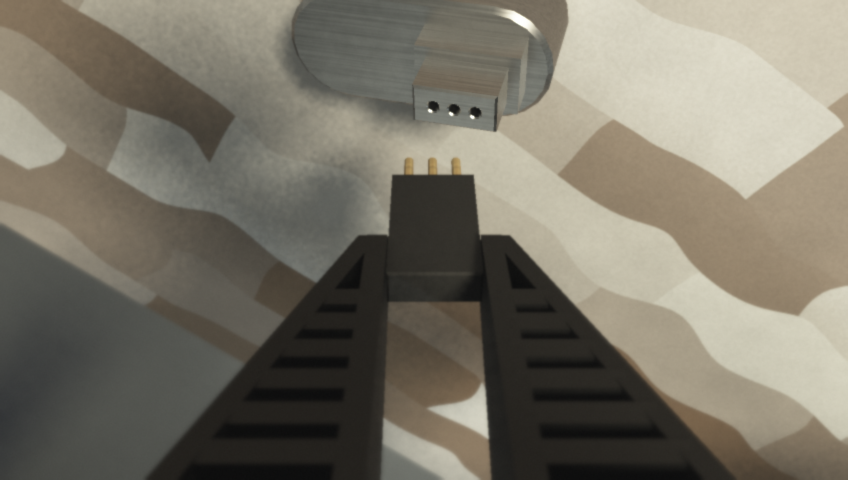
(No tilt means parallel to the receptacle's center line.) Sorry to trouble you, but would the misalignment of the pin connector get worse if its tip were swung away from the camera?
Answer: Yes
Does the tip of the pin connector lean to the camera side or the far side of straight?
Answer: It leans to the far side, by 15°.
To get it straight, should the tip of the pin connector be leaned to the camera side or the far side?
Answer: Lean it 15° to the camera side.
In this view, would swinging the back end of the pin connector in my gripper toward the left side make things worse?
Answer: No
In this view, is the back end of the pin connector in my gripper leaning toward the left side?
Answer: No
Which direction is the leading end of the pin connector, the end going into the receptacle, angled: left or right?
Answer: left
